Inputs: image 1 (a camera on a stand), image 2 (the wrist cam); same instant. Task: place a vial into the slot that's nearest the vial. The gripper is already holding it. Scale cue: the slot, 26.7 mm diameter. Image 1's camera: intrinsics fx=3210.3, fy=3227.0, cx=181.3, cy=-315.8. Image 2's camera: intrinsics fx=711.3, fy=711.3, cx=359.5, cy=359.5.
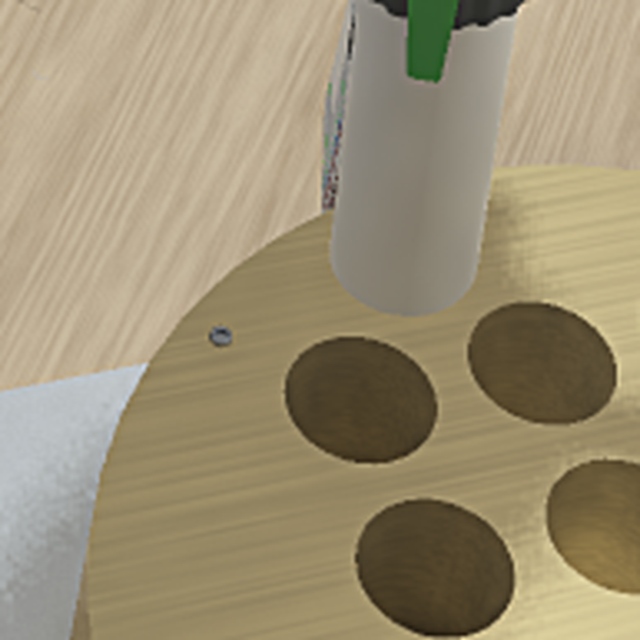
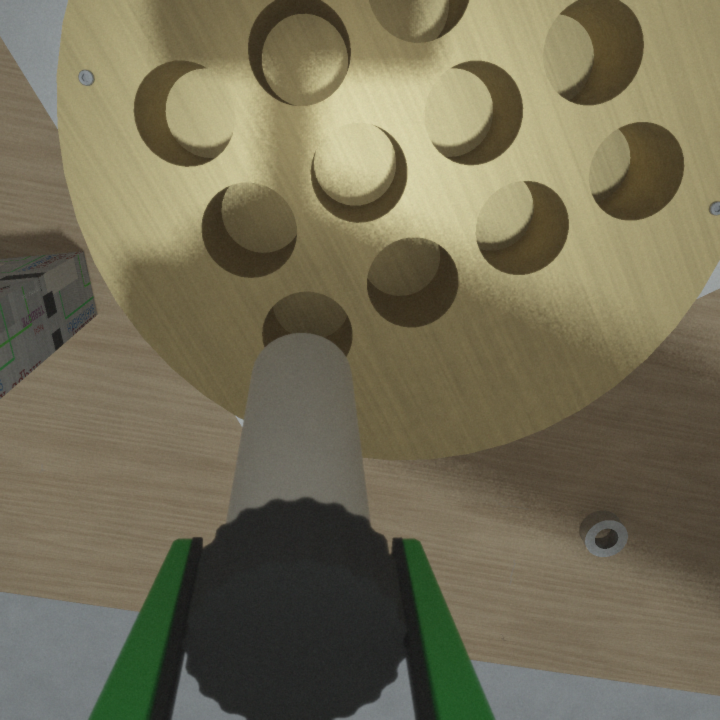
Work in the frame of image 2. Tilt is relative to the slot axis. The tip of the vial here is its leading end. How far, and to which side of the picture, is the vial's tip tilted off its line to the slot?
2° to the left
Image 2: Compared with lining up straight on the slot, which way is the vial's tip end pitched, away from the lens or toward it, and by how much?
Toward the lens, 4°
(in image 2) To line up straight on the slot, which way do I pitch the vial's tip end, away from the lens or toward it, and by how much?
Away from the lens, 4°
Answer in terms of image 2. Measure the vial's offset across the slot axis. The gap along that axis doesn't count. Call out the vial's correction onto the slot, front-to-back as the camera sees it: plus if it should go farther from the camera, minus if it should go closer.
+1 mm
